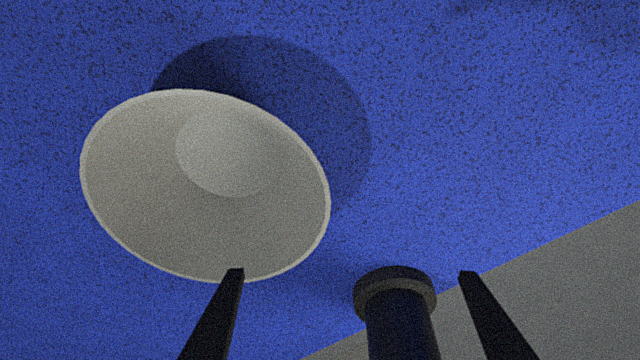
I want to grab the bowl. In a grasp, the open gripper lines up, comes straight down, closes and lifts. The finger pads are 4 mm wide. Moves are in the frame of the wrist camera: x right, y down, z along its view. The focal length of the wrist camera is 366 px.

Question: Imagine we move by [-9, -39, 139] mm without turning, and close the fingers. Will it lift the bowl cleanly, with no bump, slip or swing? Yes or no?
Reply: No

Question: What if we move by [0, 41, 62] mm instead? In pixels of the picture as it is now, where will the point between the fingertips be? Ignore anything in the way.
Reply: [340, 325]

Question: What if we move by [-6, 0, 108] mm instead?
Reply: [326, 227]

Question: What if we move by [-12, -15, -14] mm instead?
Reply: [312, 229]

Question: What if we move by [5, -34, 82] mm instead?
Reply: [346, 170]

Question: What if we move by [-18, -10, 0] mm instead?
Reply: [292, 240]

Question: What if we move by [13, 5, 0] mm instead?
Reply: [392, 287]

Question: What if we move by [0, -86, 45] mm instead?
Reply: [342, 50]
